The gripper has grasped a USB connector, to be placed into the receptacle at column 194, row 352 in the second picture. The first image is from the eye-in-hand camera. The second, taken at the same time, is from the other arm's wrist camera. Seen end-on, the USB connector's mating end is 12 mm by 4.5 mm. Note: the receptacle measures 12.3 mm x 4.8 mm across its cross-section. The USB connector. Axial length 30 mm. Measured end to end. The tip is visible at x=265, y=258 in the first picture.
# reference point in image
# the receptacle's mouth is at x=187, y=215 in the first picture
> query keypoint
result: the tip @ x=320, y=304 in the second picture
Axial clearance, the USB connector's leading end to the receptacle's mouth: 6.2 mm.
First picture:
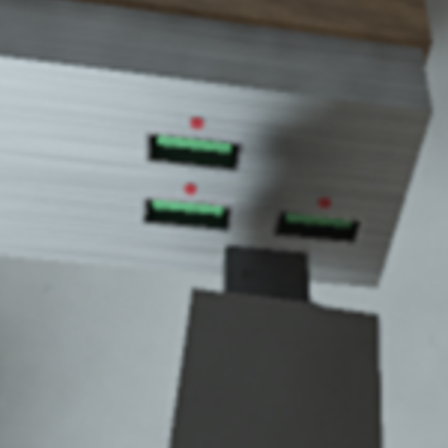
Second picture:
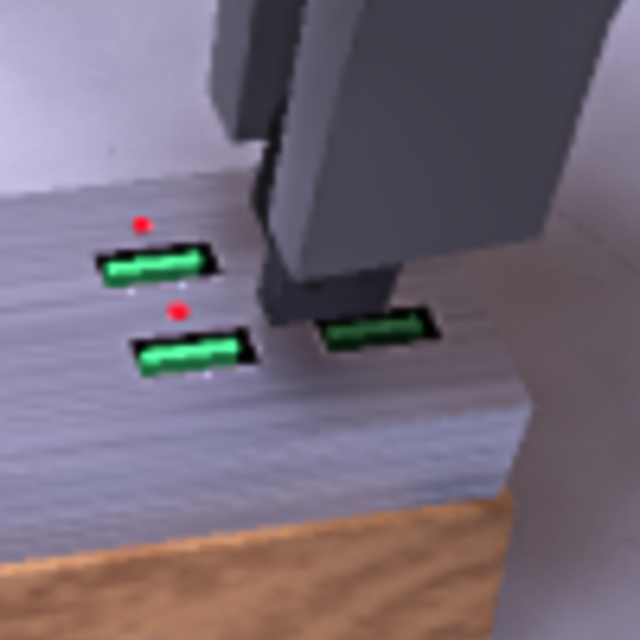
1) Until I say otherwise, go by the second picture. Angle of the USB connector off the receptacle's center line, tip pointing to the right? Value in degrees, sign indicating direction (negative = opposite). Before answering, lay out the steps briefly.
Tip at x=320, y=304
10 mm back along its center line: x=342, y=232
If it were straight, that would be at x=342, y=232
The difference has a component of 0.0 px to the right
At about 10.82 px/mm, that's 0.0 / 10.82 = 0.0 mm
Its back end leans asin(0.0 / 10) = 0° that way
Answer: 0

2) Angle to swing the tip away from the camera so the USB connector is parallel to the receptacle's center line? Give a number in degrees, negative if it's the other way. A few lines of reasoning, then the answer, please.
If it were straight, the USB connector would be seen about 44° from end-on
It's seen about 44° from end-on
Its back end leans 44 - 44 = 0°
Answer: 0

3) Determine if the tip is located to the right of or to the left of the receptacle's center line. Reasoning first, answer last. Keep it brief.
Tip at x=320, y=304, receptacle at x=194, y=352
Gap along the axis ≈ 6.2 mm
Pushed straight in, it lands at x=307, y=346
Its miss has a component of 107.4 px to the right
Scale that way ≈ 10.44 px/mm
Offset = 107.4 / 10.44 = 10.3 mm
Answer: Right

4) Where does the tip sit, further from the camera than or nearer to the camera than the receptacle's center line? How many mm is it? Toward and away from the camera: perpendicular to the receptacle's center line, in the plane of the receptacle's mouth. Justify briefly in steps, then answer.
The second picture: tip at x=320, y=304, receptacle at x=194, y=352
The first picture: tip at x=265, y=258, receptacle at x=187, y=215
Let g be the gap along the axis, d the offset away from the second picture's camera, and s the offset to the right in the second picture
s ≈ 10.3 mm
In the second picture it looks 7.6 mm out along the axis: 0.68 g + 0.73 d - 0.02 s = 7.6
In the first picture it looks 5.3 mm out along the axis: 0.69 g - 0.61 d + 0.4 s = 5.3
Solving: g = 6.1 mm, d = 5.0 mm
Answer: Further, 5.0 mm

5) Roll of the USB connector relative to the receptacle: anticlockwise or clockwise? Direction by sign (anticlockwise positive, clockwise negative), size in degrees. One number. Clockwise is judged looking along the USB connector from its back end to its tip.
0

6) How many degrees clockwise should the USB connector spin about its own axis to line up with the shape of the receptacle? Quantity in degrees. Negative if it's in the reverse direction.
0
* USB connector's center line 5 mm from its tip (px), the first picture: x=266, y=283
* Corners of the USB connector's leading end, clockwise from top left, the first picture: x=225, y=243, x=309, y=250, x=304, y=272, x=222, y=265
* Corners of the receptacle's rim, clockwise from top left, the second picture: x=127, y=341, x=246, y=326, x=262, y=363, x=141, y=378
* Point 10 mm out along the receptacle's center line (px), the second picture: x=213, y=282
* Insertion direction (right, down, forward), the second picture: [-0.09, 0.69, 0.72]
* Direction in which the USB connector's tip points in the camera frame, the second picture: [-0.09, 0.69, 0.72]
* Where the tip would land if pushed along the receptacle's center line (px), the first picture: x=264, y=228

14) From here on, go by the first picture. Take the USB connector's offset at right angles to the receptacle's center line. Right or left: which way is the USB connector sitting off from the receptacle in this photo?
right

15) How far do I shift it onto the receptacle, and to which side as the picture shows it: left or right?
11.2 mm to the left
